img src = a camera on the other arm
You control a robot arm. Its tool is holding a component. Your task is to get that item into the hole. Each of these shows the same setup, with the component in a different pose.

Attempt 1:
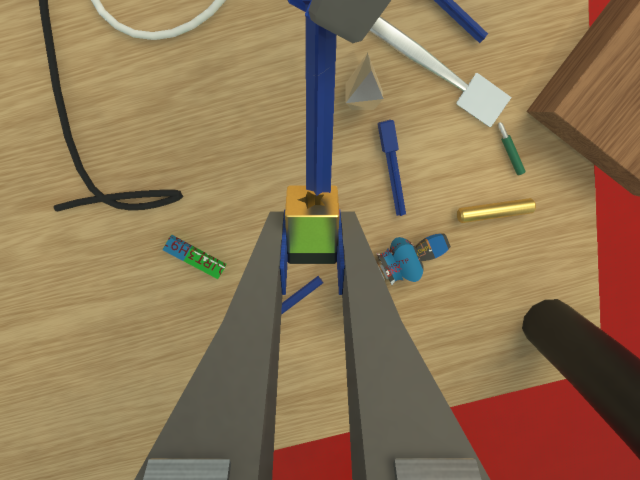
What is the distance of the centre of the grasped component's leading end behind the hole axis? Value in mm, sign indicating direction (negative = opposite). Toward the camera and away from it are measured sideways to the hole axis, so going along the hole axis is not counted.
2.2

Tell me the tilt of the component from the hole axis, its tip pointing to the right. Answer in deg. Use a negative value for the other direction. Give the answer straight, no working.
0

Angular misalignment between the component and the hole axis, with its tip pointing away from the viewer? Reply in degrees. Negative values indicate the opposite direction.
-6

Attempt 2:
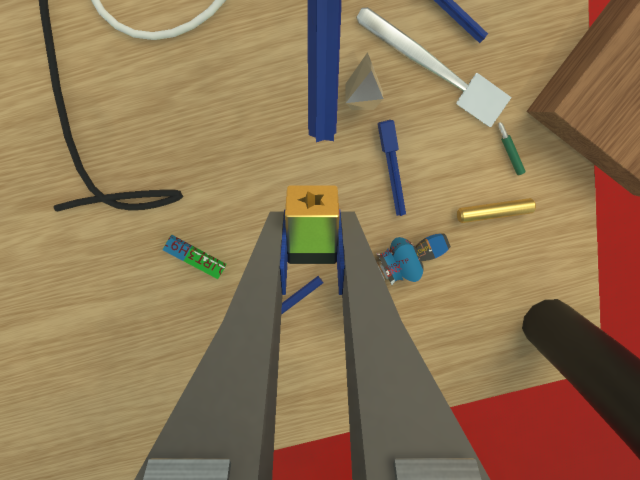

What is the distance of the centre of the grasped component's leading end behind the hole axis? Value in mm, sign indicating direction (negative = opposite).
-1.9

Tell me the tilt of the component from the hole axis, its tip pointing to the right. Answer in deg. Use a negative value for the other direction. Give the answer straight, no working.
0

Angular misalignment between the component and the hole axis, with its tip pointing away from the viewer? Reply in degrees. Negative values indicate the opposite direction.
-2

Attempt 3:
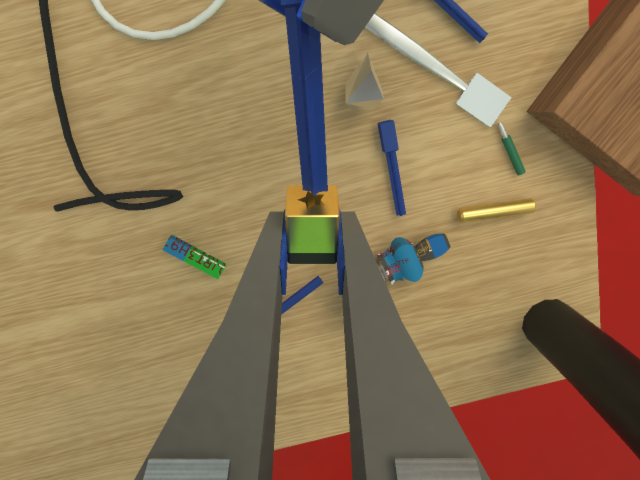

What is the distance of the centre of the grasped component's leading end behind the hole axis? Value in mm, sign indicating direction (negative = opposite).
0.6

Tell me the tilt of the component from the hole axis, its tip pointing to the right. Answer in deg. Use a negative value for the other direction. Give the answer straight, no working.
4

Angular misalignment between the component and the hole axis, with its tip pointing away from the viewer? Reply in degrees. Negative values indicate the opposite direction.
0

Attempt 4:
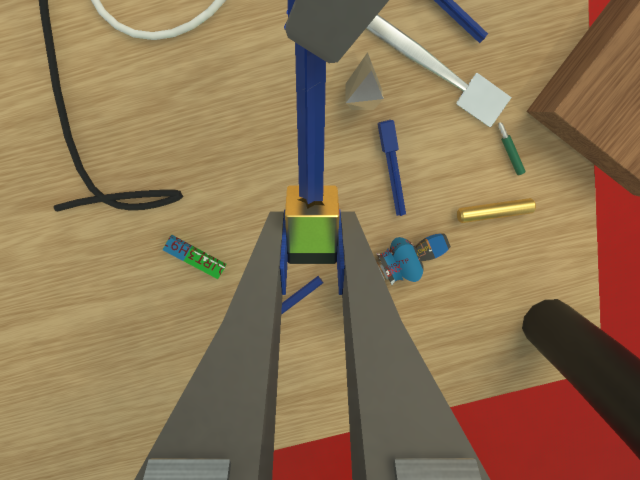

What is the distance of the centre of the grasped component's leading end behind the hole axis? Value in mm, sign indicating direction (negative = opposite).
0.0

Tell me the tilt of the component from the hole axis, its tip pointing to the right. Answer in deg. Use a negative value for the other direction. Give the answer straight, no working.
0

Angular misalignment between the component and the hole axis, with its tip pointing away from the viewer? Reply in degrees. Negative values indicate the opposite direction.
0

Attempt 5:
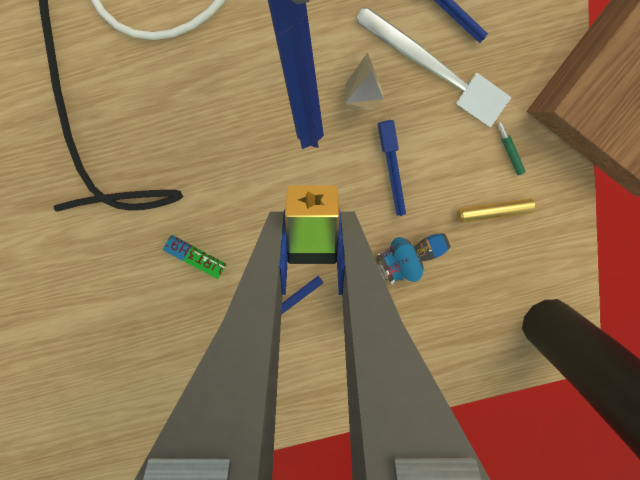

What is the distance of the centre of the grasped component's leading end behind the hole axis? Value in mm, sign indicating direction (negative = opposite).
4.2

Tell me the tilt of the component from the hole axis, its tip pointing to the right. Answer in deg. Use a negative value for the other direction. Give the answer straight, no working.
7

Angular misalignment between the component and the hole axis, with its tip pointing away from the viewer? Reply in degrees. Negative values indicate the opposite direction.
17

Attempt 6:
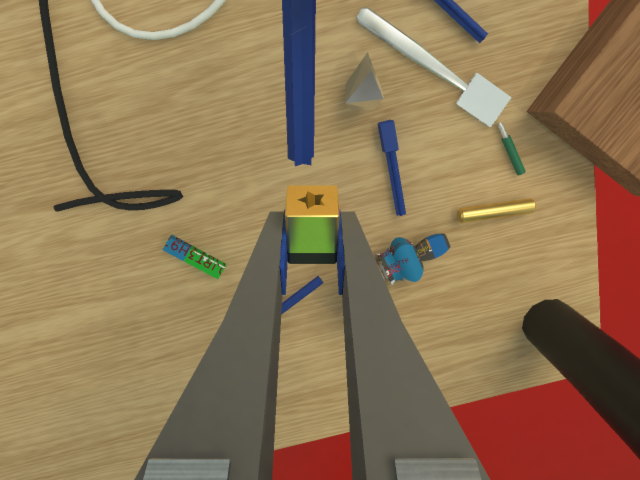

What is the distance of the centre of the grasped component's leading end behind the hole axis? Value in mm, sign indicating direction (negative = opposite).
1.4

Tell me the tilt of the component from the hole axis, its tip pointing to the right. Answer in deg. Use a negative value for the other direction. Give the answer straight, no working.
0

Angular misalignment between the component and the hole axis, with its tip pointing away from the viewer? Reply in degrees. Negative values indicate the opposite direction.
0

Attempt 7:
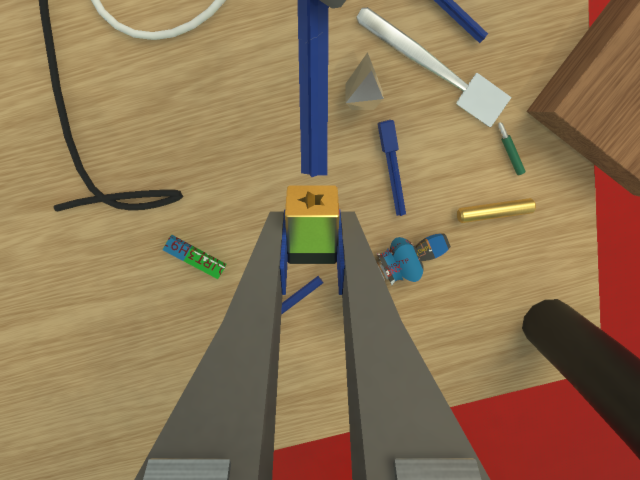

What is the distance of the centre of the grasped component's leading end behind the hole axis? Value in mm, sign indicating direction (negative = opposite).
-1.6

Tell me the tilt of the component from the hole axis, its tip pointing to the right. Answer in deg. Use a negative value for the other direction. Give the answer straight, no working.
1

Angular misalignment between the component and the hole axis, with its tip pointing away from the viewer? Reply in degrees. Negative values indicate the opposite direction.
-15

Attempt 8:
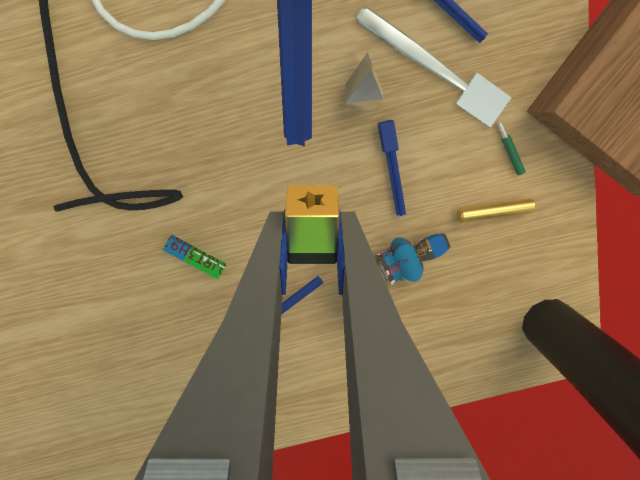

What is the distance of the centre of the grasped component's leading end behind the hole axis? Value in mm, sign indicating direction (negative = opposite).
-2.2

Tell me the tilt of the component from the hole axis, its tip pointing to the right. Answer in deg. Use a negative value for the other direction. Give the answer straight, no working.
0

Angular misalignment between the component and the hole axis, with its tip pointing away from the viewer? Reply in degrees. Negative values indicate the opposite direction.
0
